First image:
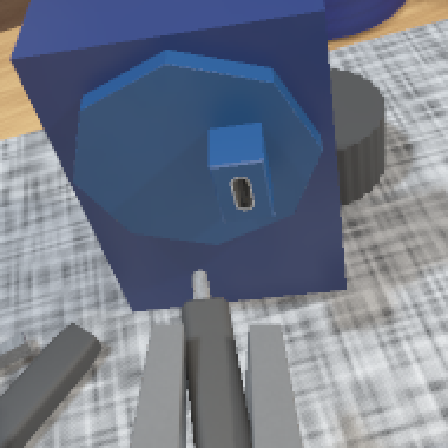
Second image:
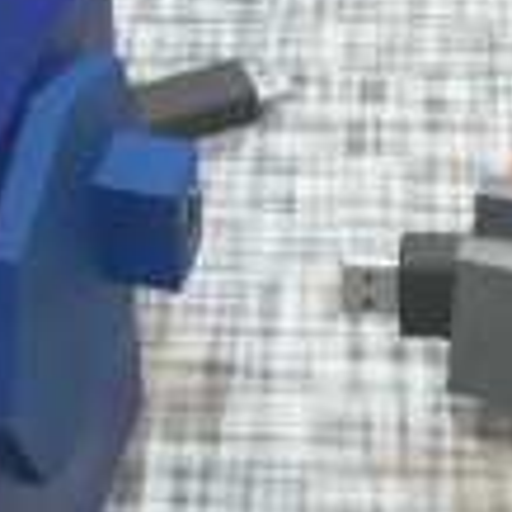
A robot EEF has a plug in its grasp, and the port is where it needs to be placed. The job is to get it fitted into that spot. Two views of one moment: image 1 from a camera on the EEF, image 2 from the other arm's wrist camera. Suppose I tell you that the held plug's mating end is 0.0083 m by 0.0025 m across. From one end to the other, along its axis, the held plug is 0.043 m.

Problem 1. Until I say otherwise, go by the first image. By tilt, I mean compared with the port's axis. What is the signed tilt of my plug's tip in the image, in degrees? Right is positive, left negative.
-7.4°

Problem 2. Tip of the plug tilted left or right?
Left

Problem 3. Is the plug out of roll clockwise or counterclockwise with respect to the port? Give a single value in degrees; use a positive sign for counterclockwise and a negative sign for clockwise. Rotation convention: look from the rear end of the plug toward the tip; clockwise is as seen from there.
-10.3

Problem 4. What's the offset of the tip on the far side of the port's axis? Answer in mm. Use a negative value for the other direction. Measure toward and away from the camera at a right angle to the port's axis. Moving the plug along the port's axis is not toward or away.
0
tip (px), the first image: (199, 285)
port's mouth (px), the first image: (242, 193)
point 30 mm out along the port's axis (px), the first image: (247, 331)
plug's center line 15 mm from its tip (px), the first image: (210, 361)
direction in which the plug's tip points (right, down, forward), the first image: [-0.13, -0.67, 0.73]
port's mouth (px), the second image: (190, 218)
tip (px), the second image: (341, 283)
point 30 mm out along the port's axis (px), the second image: (429, 256)
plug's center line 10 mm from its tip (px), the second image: (425, 286)
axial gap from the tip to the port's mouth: 21 mm
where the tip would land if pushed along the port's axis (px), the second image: (172, 256)
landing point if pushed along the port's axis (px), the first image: (201, 195)
